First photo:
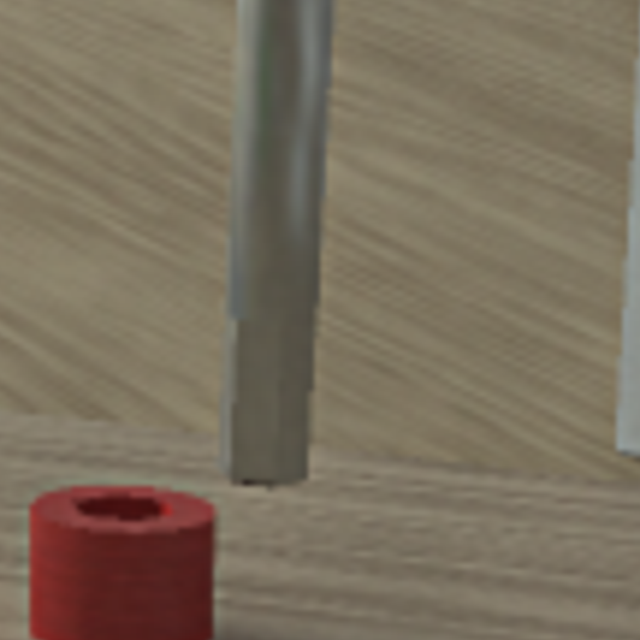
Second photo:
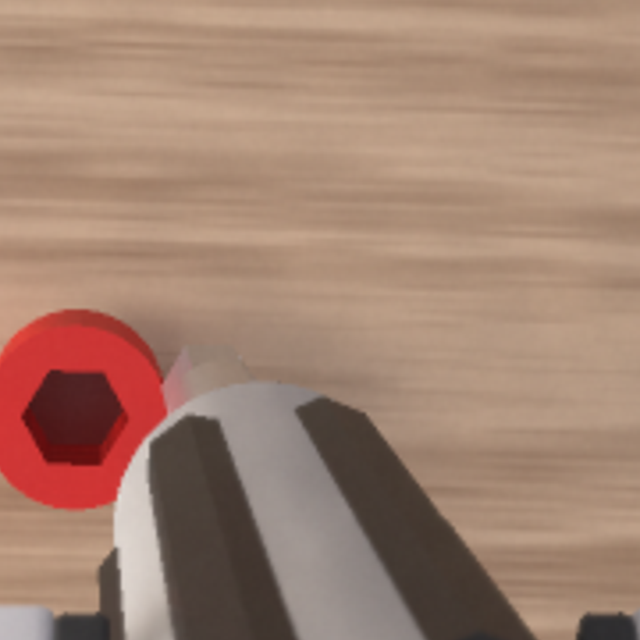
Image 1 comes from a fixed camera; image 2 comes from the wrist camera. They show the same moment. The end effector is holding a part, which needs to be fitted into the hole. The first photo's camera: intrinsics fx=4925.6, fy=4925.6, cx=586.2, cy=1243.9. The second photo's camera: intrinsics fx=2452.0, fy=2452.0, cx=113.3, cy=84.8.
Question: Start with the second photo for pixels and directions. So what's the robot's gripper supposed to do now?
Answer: Shift the part 8.0 mm left and 2.3 mm down in the image. Then guide it straight in.
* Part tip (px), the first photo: x=262, y=478
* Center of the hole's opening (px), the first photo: x=123, y=508
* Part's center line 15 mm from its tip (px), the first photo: x=274, y=230
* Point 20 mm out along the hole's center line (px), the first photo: x=130, y=176
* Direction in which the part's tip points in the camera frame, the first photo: [-0.07, 0.92, 0.38]
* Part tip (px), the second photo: x=208, y=385
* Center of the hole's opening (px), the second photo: x=75, y=418
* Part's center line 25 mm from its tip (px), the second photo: x=236, y=460
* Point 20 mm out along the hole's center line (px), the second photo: x=69, y=484
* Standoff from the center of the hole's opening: 2.1 mm
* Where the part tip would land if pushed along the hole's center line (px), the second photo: x=207, y=379
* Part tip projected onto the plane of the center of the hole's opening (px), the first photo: x=261, y=512
